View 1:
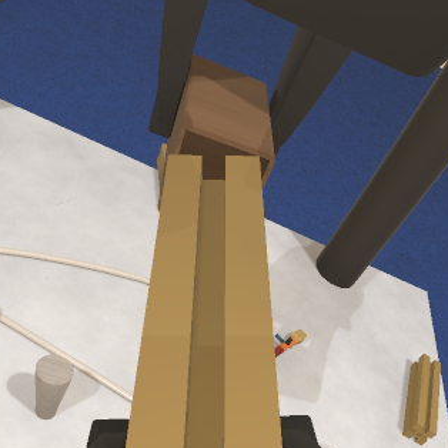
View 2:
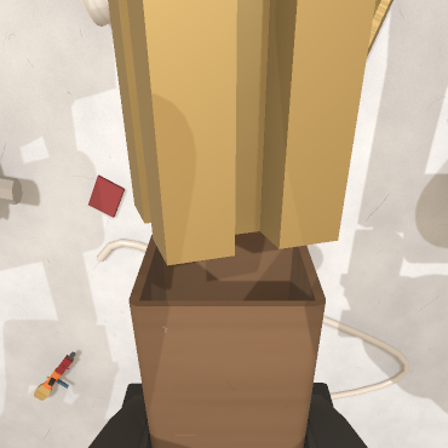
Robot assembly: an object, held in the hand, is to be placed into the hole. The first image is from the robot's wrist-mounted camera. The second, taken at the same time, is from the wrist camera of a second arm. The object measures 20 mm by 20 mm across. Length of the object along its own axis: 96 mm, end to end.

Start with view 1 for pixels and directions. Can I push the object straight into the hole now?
Not yet. Twist the object 19° clockwise, as seen from its back end. Then guide it straight in.

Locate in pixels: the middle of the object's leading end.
[213, 198]

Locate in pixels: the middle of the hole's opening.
[214, 185]

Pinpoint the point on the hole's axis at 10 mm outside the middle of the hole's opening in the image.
[213, 208]

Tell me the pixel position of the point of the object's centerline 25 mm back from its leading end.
[211, 263]

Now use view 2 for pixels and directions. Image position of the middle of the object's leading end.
[227, 221]

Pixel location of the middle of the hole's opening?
[227, 262]

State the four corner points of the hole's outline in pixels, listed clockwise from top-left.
[160, 233], [294, 233], [315, 300], [139, 300]

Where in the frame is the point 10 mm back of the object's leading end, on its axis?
[227, 133]

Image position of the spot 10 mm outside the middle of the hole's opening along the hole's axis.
[227, 185]

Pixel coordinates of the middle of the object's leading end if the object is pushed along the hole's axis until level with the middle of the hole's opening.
[227, 262]

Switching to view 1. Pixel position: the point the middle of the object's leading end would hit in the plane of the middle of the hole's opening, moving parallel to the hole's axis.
[214, 185]
